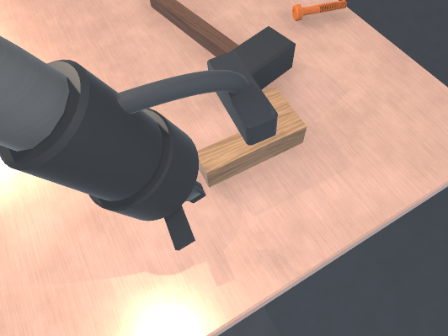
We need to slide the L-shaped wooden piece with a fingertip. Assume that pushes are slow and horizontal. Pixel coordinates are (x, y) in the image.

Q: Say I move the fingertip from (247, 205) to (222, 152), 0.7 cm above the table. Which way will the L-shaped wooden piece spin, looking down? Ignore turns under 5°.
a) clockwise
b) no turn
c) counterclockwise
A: a
